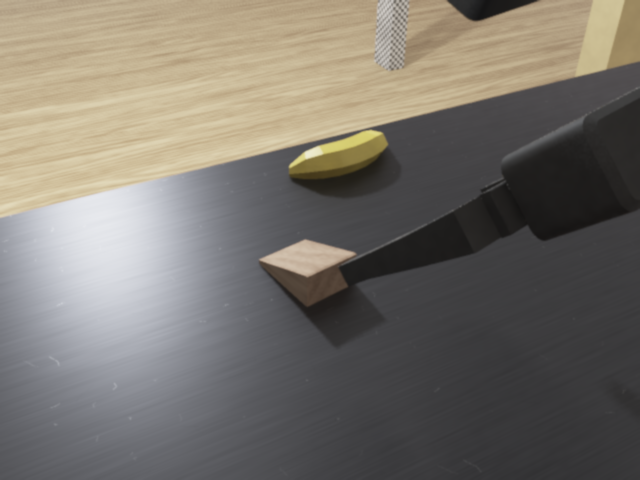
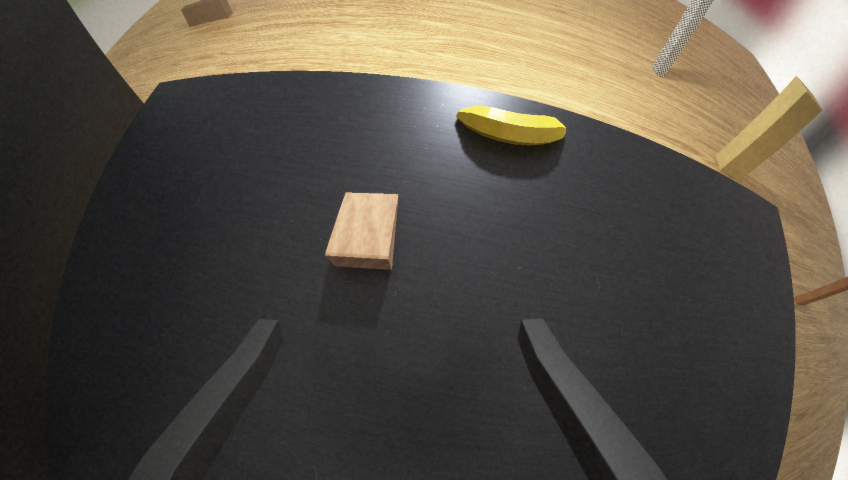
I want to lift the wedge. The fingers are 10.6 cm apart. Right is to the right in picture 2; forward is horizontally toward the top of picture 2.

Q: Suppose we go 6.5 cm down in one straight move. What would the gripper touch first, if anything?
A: The table
